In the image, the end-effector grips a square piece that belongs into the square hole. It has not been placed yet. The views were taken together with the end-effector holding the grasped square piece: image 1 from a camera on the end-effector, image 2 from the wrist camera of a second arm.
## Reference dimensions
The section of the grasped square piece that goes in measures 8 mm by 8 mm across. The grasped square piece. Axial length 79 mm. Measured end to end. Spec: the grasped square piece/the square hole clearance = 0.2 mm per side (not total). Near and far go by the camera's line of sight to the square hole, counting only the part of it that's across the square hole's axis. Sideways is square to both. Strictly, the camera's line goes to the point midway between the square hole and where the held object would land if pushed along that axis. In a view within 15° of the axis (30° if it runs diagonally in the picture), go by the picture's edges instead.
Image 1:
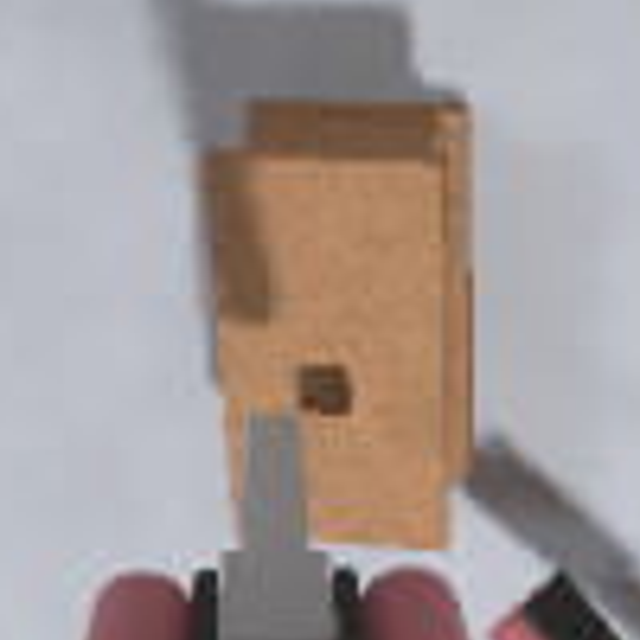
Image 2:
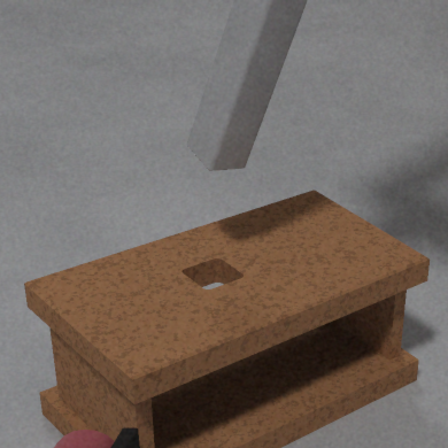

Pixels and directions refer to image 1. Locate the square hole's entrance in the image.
(323, 389)
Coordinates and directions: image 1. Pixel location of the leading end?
(272, 440)
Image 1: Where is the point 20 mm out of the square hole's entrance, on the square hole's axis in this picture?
(291, 453)
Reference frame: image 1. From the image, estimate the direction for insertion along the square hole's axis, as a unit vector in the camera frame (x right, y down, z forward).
[0.22, -0.48, 0.85]
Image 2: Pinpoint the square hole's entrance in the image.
(212, 273)
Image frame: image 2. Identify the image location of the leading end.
(215, 157)
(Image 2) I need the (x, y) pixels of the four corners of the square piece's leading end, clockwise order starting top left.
(184, 144), (222, 142), (246, 169), (208, 172)
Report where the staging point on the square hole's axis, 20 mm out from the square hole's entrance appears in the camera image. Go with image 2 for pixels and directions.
(210, 172)
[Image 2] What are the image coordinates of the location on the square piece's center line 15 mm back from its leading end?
(241, 82)
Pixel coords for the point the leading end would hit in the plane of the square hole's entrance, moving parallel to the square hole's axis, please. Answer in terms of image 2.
(217, 264)
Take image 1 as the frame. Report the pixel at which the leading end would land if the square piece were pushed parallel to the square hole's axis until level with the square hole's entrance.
(307, 373)
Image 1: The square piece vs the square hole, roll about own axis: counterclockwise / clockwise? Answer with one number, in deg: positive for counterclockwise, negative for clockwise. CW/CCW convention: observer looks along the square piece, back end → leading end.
-1.3
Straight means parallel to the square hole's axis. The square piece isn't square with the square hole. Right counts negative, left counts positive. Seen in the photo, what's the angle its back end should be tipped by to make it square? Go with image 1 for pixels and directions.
8.7°
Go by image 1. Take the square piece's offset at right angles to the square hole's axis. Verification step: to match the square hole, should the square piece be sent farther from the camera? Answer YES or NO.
YES
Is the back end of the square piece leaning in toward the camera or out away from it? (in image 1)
toward
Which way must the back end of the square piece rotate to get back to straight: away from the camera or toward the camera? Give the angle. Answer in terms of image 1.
Away from the camera, 16.6°
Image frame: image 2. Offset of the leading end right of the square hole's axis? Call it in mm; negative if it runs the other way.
0.9
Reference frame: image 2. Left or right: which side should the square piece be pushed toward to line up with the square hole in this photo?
left
